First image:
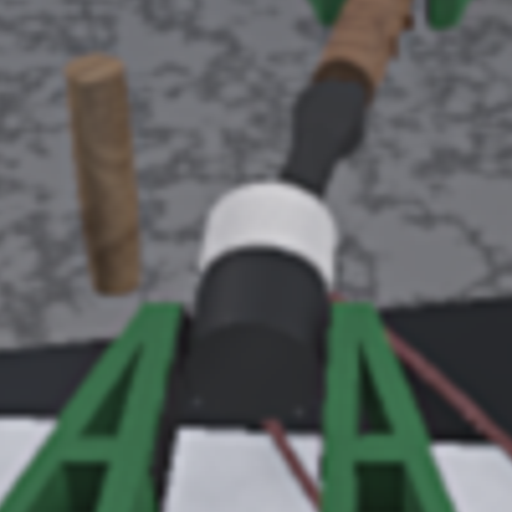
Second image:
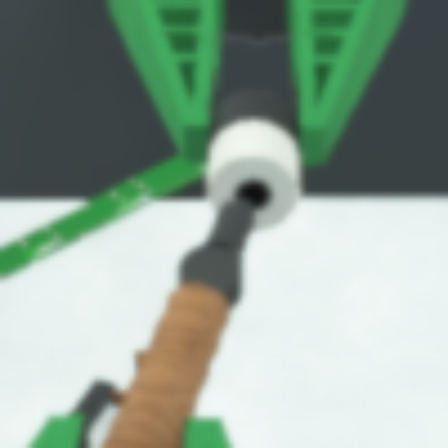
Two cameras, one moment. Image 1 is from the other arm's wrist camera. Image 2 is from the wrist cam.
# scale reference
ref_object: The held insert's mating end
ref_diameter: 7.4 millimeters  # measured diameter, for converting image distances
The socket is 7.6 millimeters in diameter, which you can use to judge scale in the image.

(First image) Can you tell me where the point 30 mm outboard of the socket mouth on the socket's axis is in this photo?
(286, 111)
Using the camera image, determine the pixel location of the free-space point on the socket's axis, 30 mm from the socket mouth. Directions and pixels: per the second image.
(251, 286)
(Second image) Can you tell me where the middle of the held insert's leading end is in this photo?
(237, 214)
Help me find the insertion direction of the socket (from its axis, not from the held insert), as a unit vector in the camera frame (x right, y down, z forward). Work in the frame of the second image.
[0.00, -0.65, 0.76]
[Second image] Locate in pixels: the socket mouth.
(253, 195)
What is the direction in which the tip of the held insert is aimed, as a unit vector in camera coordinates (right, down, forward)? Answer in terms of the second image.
[0.20, -0.63, 0.75]
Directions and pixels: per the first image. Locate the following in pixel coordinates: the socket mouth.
(271, 232)
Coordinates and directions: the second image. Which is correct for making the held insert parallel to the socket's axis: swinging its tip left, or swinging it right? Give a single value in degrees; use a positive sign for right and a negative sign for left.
-11
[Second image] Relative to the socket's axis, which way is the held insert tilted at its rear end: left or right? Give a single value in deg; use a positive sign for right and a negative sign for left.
-11
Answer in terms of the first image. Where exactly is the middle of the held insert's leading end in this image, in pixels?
(295, 201)
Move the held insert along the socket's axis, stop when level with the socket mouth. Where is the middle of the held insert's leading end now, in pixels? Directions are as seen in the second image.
(238, 195)
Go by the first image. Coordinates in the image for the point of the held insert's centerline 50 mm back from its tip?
(368, 29)
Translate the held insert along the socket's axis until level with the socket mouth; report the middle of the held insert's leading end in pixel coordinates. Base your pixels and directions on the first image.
(292, 232)
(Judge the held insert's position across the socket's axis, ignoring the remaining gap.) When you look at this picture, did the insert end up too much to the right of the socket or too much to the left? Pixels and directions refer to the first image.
right
